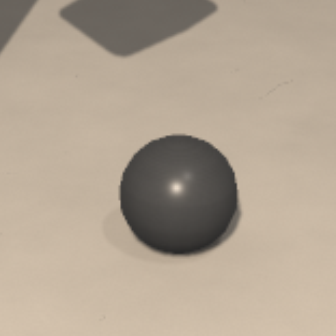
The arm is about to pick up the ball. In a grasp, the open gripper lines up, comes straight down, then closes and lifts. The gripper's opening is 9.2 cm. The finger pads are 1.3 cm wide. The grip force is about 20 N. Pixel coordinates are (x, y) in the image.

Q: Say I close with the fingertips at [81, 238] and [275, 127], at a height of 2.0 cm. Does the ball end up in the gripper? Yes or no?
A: Yes
